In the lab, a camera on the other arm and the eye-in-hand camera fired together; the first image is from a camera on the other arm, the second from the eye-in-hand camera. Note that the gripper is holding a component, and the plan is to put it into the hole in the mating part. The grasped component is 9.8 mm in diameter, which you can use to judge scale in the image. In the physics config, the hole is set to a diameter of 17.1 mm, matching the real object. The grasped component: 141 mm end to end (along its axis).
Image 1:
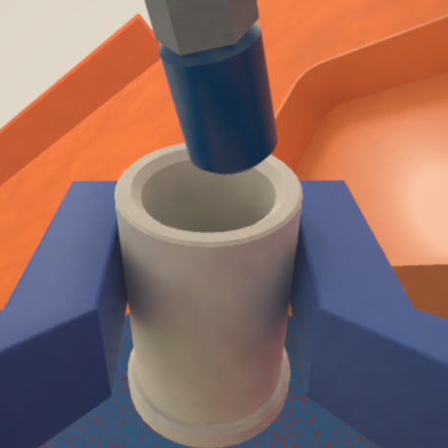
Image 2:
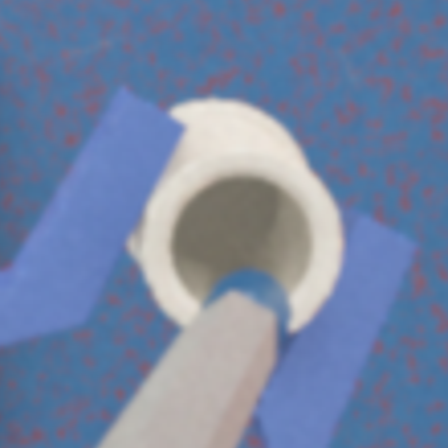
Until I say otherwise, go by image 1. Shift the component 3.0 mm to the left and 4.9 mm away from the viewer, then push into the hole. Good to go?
Not yet. Swing the component's rear end 12° to the right and 6° away from the viewer, pivoting on its leading end. Then make that move, and push it straight in.
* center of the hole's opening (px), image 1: (208, 185)
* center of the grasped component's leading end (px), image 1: (234, 152)
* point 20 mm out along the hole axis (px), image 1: (208, 21)
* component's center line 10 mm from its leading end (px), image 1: (215, 69)
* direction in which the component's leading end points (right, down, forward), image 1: [0.21, 0.71, 0.67]
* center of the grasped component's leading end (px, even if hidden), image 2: (250, 310)
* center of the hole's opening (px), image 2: (242, 248)
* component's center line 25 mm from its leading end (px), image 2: (222, 359)
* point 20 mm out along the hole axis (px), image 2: (263, 283)
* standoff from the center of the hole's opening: 7.5 mm
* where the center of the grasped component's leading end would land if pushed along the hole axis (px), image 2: (243, 296)
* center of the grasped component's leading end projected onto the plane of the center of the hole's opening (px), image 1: (232, 208)
